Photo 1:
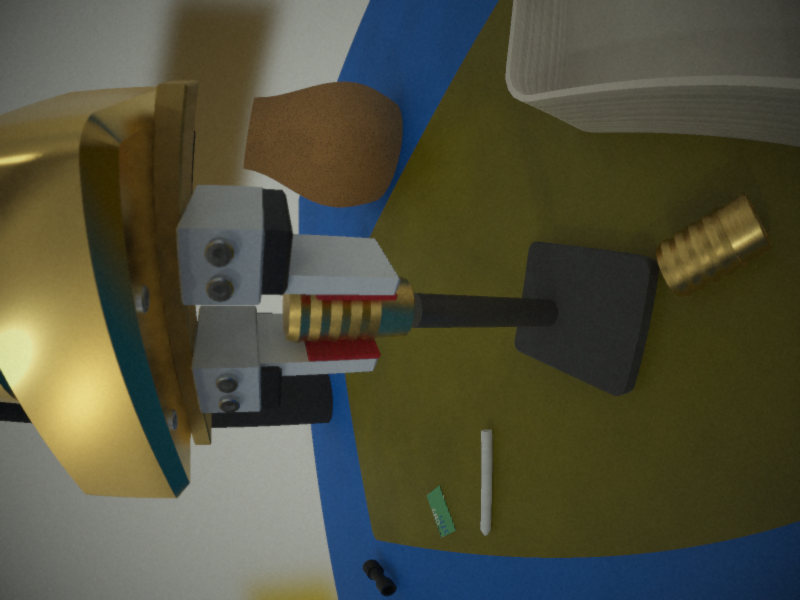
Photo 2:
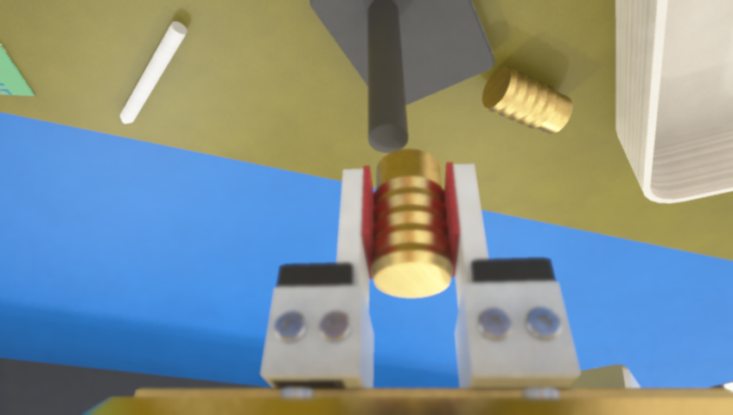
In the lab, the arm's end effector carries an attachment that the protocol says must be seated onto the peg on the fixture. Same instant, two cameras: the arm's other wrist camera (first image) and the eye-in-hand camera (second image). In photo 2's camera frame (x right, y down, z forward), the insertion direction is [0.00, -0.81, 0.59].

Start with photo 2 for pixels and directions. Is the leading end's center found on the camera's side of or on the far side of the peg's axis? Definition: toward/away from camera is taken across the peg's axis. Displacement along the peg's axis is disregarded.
Far side

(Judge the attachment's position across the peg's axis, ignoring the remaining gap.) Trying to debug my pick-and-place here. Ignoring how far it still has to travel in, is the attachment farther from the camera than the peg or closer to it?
Farther

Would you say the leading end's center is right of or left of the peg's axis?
Right

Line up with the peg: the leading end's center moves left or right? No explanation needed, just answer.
Left

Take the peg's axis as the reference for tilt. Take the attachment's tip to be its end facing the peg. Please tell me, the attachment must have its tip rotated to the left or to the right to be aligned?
To the left.

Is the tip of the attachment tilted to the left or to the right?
The tip is tilted to the right.

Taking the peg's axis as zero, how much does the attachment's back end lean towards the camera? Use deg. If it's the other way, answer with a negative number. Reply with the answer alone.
0.0
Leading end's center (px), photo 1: (402, 307)
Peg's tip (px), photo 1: (413, 310)
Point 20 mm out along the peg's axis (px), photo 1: (350, 309)
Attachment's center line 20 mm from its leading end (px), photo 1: (331, 307)
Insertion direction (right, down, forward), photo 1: [0.91, 0.02, 0.42]
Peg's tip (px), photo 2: (388, 139)
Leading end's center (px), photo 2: (407, 169)
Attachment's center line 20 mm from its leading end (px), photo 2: (410, 235)
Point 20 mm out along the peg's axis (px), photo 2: (390, 200)
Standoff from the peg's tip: 6.9 mm
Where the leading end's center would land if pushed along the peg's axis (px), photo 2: (406, 150)
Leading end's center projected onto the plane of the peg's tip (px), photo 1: (424, 307)

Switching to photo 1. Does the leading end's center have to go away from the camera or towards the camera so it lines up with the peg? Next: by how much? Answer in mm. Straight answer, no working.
6.5 mm away
